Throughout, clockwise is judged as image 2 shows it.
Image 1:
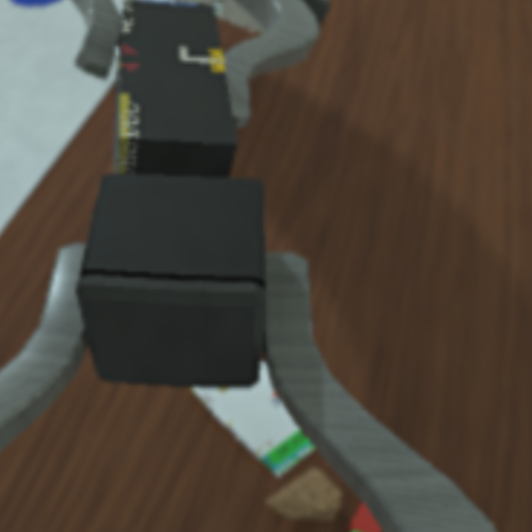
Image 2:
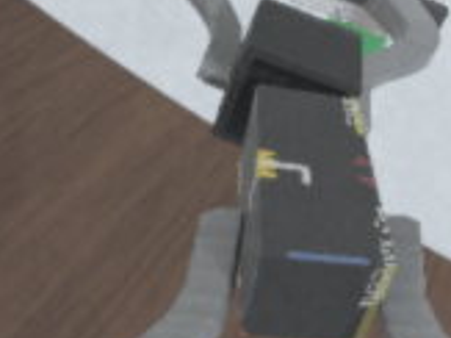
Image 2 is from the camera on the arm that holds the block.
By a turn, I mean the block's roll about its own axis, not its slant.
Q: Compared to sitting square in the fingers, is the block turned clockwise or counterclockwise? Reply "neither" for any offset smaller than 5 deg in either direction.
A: clockwise
